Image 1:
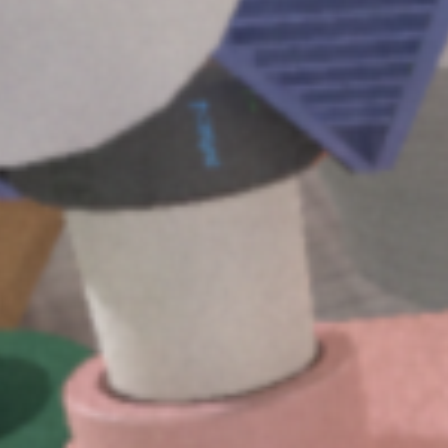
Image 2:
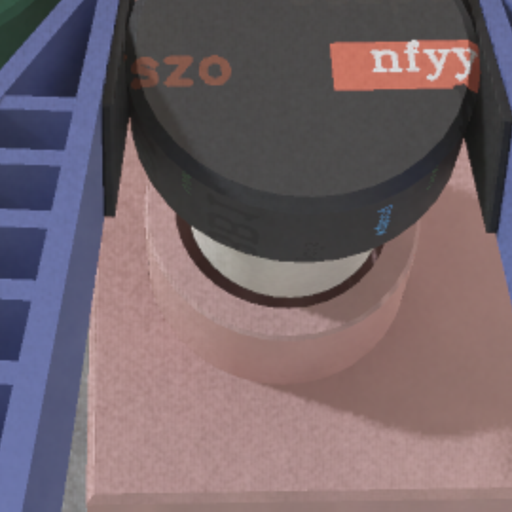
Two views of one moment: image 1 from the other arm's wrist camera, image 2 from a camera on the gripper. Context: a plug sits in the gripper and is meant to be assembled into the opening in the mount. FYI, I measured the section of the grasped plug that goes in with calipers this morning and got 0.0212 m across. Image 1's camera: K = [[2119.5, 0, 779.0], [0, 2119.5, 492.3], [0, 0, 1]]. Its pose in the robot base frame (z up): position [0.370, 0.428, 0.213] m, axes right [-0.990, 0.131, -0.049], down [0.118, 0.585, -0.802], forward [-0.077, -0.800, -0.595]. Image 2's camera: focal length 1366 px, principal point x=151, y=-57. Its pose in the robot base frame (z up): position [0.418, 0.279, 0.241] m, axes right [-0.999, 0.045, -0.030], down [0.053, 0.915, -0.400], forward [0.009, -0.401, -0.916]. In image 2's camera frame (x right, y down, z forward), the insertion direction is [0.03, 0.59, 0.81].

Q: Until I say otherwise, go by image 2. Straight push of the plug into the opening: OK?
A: Yes. It's lined up and straight, so guide it straight in.
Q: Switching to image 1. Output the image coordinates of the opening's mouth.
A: x=211, y=364
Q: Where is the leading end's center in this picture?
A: x=214, y=362
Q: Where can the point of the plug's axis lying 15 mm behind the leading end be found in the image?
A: x=185, y=214
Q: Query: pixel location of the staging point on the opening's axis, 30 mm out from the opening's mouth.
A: x=153, y=58
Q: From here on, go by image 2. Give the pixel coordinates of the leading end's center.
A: x=284, y=204
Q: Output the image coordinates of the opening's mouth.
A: x=281, y=205
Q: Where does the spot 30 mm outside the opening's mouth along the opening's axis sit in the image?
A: x=297, y=49
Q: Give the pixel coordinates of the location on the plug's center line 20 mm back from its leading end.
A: x=294, y=108
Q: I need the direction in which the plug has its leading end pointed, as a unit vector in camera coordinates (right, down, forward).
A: [0.03, 0.59, 0.81]
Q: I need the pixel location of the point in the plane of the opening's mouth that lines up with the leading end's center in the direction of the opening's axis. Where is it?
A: x=284, y=205
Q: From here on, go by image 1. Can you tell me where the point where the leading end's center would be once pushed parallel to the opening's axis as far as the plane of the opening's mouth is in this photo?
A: x=214, y=364
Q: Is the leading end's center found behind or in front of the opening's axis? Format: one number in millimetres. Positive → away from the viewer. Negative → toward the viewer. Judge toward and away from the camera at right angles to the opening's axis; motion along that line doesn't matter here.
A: -0.1
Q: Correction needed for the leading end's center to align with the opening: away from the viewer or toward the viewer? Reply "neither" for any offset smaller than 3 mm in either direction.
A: neither
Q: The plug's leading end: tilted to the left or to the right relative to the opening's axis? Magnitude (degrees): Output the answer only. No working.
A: 0.1° right
